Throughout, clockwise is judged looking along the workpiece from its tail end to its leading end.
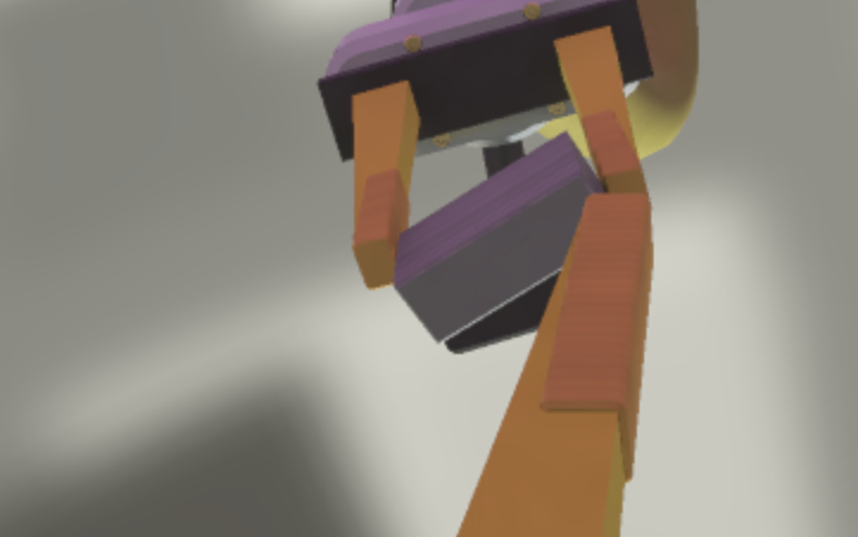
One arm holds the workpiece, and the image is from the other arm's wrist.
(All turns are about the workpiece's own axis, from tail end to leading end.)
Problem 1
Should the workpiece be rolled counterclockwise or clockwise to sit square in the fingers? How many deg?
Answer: Counterclockwise, 17°
